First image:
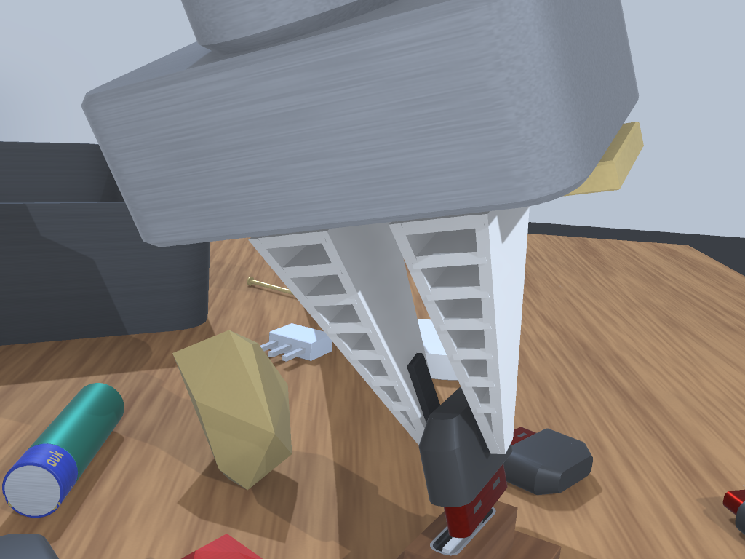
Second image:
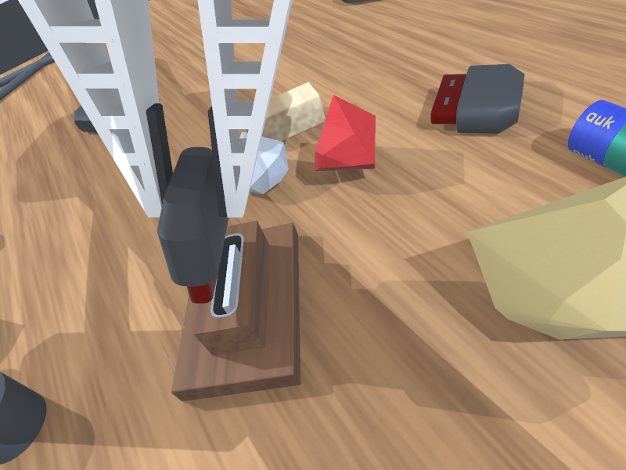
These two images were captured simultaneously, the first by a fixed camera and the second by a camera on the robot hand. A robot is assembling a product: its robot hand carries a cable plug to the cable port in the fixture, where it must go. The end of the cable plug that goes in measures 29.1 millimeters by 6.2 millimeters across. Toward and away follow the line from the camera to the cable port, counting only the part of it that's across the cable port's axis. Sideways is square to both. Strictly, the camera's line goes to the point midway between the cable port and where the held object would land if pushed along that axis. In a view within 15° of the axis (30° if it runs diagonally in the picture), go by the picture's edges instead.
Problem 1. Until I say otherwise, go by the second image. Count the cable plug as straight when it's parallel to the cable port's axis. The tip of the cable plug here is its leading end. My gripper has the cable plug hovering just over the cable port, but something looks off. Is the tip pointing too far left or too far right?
Too far left.
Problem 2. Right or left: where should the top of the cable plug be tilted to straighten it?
left
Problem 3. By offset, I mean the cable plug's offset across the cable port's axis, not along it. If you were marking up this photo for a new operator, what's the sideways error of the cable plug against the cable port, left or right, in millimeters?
Left, 3 mm
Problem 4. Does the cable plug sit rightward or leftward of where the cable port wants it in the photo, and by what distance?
Leftward, 3 mm
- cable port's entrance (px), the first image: (464, 527)
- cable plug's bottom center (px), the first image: (479, 510)
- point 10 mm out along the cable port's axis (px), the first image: (468, 494)
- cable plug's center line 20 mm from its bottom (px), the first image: (466, 441)
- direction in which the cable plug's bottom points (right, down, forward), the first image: [0.20, 0.96, 0.20]
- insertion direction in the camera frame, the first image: [-0.08, 0.97, 0.25]
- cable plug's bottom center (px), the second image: (209, 265)
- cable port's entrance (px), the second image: (228, 272)
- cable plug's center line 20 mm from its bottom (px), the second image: (197, 211)
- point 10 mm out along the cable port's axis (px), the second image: (214, 251)
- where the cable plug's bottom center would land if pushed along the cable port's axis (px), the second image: (217, 277)
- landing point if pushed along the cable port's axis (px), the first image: (477, 529)
